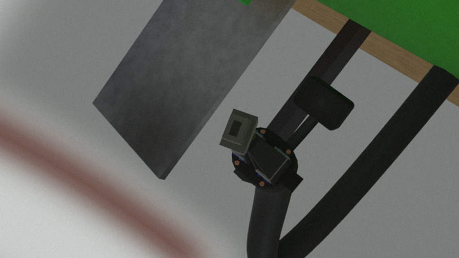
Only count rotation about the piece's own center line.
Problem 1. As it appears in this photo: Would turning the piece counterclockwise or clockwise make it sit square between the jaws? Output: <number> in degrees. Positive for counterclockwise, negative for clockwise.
-18
